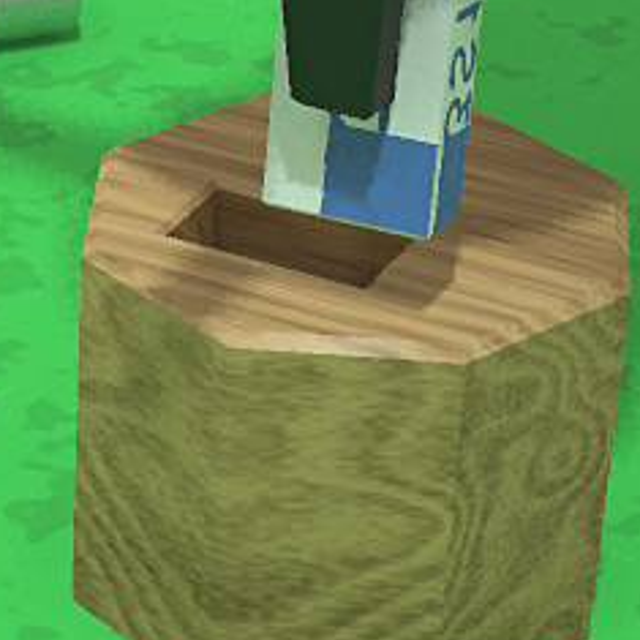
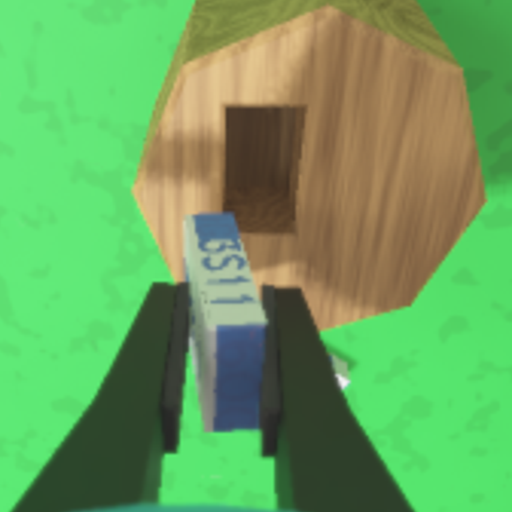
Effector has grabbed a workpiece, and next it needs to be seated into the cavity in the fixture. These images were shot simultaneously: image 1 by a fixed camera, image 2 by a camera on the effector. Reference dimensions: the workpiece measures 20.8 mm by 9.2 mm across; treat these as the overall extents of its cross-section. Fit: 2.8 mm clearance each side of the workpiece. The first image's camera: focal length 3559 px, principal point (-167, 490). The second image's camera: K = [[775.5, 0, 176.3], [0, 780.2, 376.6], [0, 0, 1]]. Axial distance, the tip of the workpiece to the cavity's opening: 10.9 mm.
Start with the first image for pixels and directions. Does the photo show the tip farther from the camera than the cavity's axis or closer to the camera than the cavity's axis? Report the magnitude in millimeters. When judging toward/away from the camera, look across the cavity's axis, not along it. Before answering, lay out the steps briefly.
The first image: tip at (359, 213), cavity at (288, 232)
The second image: tip at (206, 261), cavity at (261, 175)
Let g be the gap along the axis, d the offset away from the first image's camera, and s the offset to the right in the first image
s ≈ 8.3 mm
In the first image it looks 2.7 mm out along the axis: 0.88 g + 0.47 d - 0.01 s = 2.7
In the second image it looks -11.2 mm across the axis (right is positive): 0.95 d + 0.31 s = -11.2
Solving: g = 10.9 mm, d = -14.5 mm
Answer: Closer, 14.5 mm

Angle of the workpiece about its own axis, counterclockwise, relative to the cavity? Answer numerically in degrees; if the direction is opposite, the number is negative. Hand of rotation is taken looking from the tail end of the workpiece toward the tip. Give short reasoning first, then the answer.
Across its tip, its midline runs from (283, 196) to (438, 230)
Matched to the cavity, that would run from (283, 196) to (438, 230)
So it's rolled about 0°
Answer: 0

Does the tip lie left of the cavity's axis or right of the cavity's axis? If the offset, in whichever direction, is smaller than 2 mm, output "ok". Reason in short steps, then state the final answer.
Tip at (359, 213), cavity at (288, 232)
Gap along the axis ≈ 10.9 mm
Pushed straight in, it lands at (353, 294)
Its miss has a component of 69.4 px right
Scale that way ≈ 8.41 px/mm
Offset = 69.4 / 8.41 = 8.3 mm
Answer: Right

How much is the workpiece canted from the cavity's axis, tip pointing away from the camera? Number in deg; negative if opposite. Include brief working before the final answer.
Tip at (359, 213)
10 mm back along its center line: (368, 131)
If it were straight, that would be at (365, 136)
The difference has a component of 5.9 px farther from the camera
At about 3.92 px/mm, that's 5.9 / 3.92 = 1.5 mm
Its tail end leans asin(1.5 / 10) = 9° that way, so its tip points closer to the camera
Answer: -9
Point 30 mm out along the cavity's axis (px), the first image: (302, 6)
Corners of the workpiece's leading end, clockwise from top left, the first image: (268, 205), (297, 187), (451, 221), (424, 240)
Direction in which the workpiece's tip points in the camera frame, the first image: [-0.03, 0.91, 0.41]
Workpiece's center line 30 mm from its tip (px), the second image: (226, 348)
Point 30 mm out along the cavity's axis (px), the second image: (263, 252)
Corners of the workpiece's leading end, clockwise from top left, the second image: (186, 215), (228, 214), (225, 303), (186, 305)
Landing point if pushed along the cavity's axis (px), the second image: (209, 234)

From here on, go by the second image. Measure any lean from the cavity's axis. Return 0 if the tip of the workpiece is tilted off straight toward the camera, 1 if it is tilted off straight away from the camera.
1

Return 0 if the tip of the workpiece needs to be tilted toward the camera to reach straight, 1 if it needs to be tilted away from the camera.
0
